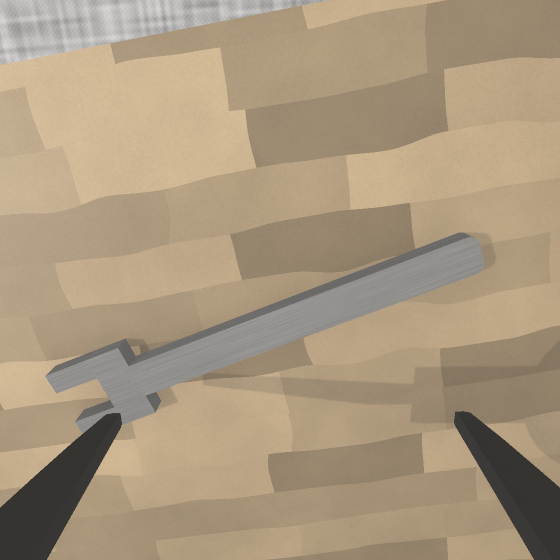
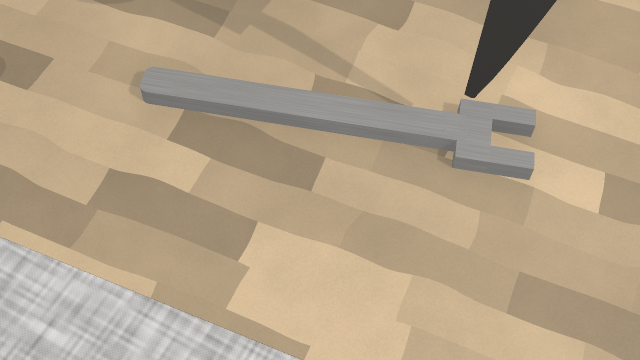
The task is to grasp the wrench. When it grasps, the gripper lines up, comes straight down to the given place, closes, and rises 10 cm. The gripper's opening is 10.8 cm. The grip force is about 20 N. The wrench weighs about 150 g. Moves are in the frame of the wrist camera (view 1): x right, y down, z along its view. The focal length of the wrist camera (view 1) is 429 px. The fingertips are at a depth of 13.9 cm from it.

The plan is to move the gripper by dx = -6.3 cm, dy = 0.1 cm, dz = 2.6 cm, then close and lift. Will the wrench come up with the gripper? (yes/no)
yes

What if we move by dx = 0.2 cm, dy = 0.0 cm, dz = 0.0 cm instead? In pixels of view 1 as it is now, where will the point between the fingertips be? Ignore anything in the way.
[291, 417]

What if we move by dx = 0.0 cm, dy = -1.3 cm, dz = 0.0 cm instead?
[287, 378]

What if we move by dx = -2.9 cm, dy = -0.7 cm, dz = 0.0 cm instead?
[198, 397]

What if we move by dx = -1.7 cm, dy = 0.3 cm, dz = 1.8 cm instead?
[239, 409]

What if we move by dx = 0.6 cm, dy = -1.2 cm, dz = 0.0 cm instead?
[306, 380]

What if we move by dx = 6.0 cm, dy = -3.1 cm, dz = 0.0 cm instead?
[472, 322]
